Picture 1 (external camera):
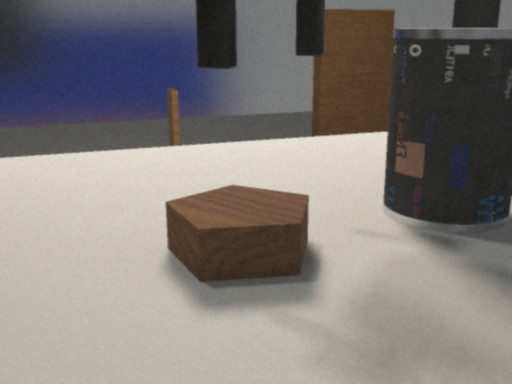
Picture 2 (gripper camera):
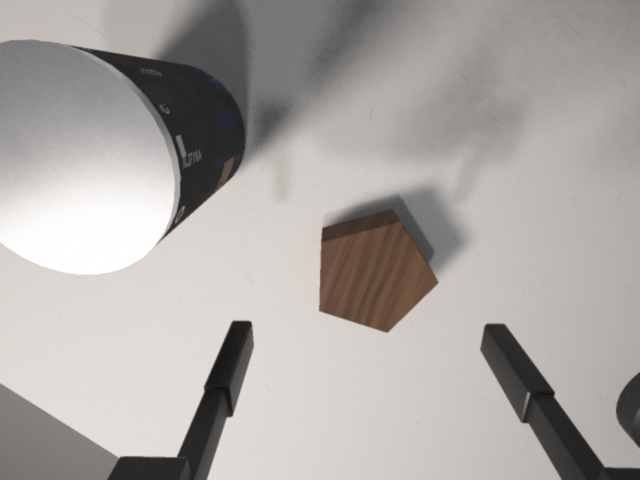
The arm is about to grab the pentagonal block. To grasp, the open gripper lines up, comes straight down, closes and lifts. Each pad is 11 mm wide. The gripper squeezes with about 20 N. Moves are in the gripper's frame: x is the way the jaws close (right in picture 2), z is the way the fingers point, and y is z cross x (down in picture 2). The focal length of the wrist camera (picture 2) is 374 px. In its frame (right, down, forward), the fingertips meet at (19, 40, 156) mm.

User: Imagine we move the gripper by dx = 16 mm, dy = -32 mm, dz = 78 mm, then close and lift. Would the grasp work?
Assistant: No

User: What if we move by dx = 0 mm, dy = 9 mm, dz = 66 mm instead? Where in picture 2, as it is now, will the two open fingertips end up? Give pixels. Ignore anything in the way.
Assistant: (276, 279) and (437, 280)

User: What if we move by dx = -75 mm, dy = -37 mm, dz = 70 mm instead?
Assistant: (141, 203) and (309, 203)
